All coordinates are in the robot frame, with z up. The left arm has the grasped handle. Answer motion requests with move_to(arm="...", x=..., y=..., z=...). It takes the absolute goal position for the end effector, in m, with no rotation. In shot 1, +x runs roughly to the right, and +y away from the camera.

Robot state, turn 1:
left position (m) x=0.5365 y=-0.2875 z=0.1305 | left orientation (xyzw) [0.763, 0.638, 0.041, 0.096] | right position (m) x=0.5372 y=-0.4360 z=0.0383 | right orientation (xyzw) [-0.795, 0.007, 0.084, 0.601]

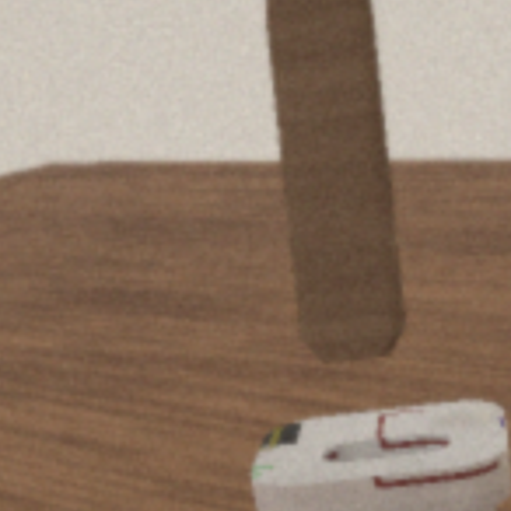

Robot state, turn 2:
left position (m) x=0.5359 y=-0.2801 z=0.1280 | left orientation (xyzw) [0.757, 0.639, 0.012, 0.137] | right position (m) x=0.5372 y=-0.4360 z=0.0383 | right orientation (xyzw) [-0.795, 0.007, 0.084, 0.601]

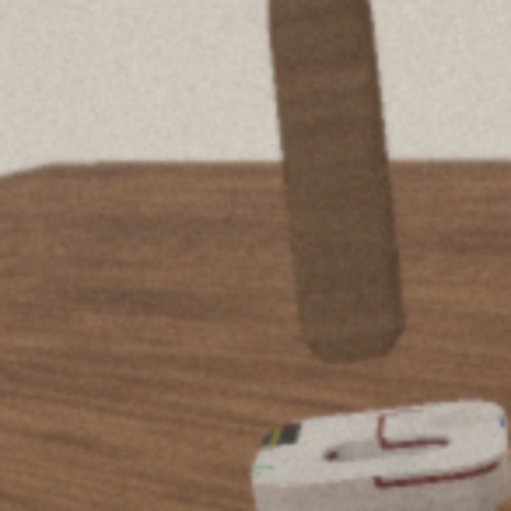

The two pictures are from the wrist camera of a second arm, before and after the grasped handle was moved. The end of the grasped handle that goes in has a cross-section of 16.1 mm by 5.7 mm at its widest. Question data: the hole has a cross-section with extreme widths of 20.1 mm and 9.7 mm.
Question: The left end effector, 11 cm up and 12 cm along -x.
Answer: move_to(arm="left", x=0.4159, y=-0.2801, z=0.2380)
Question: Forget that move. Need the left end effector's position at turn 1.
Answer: x=0.5365 y=-0.2875 z=0.1305
